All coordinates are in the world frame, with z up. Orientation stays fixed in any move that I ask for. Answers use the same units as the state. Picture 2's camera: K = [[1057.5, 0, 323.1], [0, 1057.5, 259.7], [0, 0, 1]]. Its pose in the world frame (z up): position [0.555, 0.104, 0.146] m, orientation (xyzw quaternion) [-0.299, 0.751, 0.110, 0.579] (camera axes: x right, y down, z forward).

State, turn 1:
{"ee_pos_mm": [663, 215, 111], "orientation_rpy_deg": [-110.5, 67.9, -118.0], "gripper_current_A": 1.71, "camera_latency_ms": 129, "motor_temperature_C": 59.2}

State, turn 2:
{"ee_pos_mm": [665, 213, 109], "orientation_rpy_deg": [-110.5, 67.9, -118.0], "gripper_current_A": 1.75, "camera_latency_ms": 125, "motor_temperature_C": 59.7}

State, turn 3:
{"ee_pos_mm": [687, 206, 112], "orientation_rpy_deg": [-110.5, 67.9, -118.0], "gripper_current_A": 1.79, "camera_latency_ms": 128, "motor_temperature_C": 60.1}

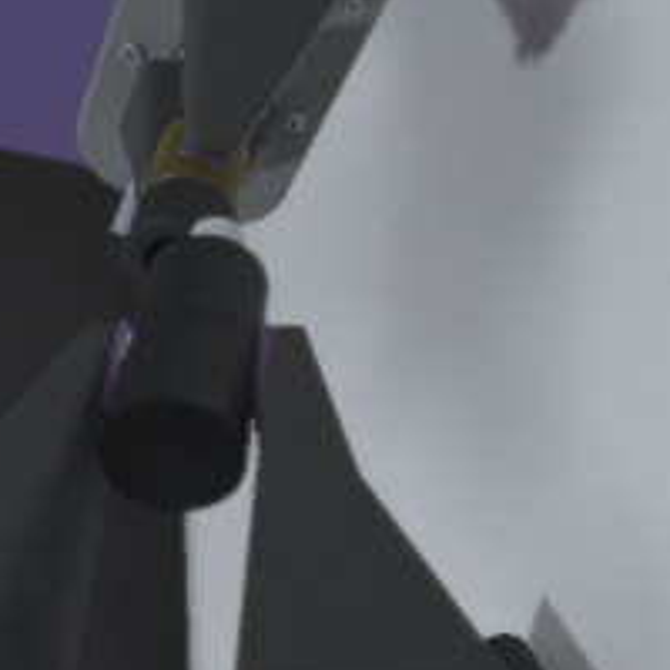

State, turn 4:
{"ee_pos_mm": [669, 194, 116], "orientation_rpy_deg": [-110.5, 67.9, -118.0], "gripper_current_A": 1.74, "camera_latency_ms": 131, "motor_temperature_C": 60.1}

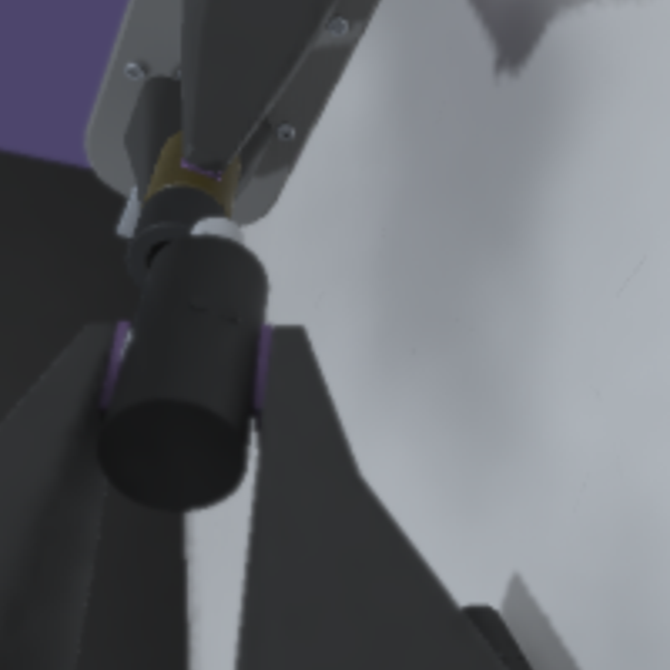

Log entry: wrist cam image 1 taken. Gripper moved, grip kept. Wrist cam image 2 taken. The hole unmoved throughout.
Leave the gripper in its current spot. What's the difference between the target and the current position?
[0, 0, 0]
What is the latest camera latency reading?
131 ms
